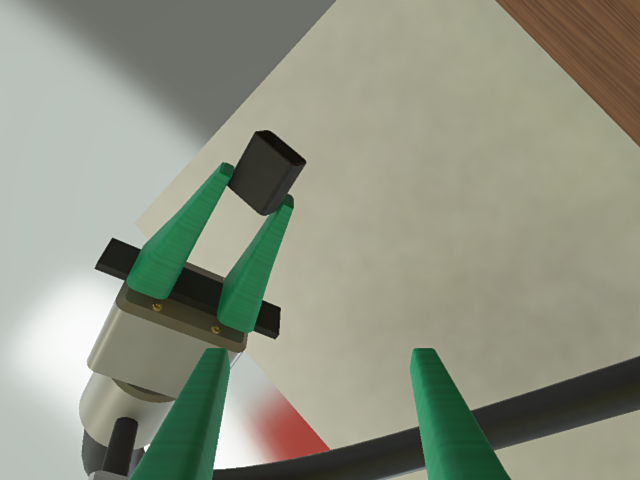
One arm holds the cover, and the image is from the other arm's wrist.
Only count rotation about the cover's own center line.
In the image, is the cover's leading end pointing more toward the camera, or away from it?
toward

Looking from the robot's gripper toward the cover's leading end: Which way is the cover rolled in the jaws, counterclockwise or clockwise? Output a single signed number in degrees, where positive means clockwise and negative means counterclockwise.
-31.3
